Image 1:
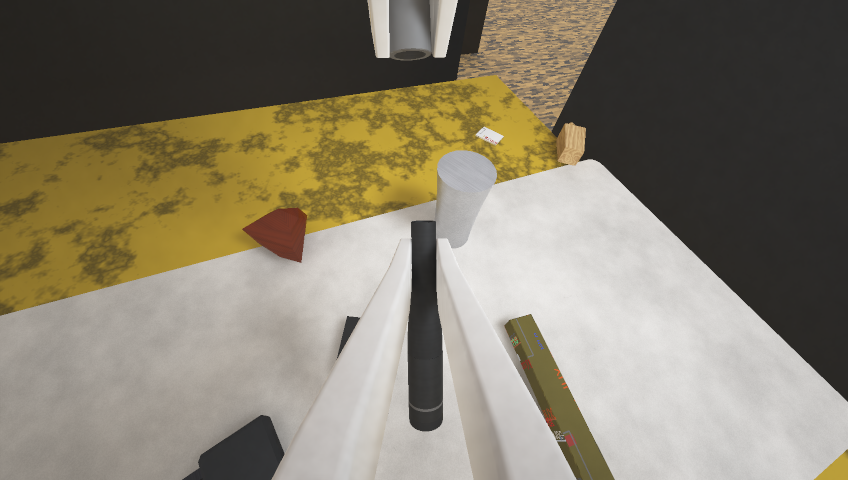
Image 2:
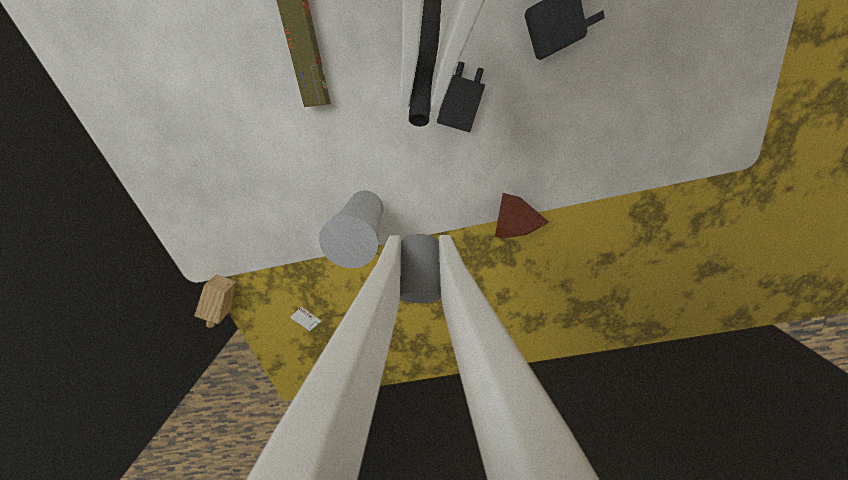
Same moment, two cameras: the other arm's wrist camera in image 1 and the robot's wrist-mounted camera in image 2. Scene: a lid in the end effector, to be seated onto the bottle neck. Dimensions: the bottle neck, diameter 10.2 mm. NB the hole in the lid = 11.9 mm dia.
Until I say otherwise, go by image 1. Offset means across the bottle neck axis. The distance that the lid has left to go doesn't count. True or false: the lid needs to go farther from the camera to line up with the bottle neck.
True
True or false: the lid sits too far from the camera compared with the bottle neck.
False
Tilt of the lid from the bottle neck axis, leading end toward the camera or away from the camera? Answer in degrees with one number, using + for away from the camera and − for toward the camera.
10.5
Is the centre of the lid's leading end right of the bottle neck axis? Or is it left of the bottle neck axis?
Left
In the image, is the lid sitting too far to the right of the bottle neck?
No
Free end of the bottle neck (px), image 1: [423, 221]
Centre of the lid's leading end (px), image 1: [410, 55]
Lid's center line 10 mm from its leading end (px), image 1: [408, 23]
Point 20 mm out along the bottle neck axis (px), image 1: [422, 171]
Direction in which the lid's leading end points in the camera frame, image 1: [0.05, 0.95, 0.32]
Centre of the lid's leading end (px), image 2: [419, 242]
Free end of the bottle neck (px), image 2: [418, 120]
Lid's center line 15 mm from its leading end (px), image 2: [420, 276]
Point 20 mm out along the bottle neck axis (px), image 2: [416, 156]
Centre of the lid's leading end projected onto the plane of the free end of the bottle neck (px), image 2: [428, 119]
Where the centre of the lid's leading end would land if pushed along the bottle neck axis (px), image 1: [413, 221]
